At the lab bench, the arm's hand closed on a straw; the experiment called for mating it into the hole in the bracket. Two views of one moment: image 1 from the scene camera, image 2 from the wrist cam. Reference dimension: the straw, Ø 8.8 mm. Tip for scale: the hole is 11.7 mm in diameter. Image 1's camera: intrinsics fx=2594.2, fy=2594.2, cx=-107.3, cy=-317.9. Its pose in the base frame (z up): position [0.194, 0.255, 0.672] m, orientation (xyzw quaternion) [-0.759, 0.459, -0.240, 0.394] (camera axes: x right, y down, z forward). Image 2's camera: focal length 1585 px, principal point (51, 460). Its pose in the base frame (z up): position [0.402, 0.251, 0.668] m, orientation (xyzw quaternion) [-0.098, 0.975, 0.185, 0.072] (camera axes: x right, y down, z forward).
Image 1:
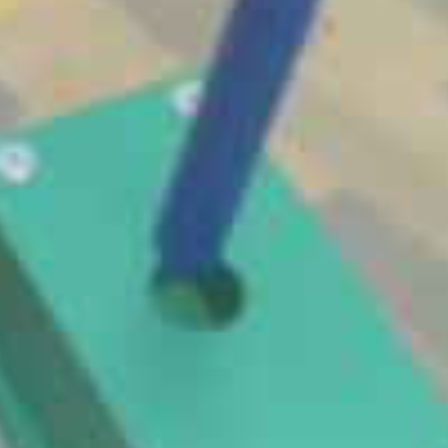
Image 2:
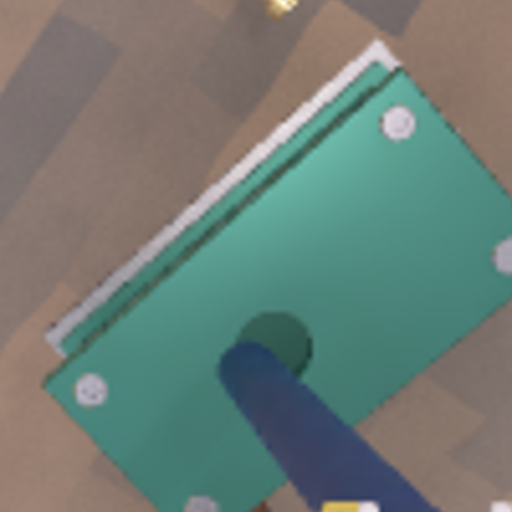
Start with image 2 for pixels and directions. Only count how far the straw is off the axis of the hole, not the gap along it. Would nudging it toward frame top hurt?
No
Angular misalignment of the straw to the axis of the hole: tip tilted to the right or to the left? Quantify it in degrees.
5° left
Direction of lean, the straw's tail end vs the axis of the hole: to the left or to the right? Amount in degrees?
5° right
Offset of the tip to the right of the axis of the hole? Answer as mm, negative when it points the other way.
-4
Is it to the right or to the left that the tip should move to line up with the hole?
Right
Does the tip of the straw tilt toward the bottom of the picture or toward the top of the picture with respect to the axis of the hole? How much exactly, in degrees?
5° down
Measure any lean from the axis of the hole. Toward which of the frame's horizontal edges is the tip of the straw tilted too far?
Toward the bottom edge
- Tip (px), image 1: (188, 238)
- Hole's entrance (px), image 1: (197, 290)
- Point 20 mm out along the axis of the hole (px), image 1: (220, 185)
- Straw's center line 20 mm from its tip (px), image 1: (221, 148)
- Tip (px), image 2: (247, 370)
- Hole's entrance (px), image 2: (273, 349)
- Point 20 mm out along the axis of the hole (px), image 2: (279, 379)
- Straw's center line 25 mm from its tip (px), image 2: (269, 396)
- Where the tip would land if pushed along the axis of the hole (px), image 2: (246, 364)
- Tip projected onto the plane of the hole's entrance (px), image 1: (184, 258)
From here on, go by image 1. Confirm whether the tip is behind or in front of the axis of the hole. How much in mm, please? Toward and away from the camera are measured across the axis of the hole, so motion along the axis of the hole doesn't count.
4 mm behind
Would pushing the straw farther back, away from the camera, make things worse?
Yes
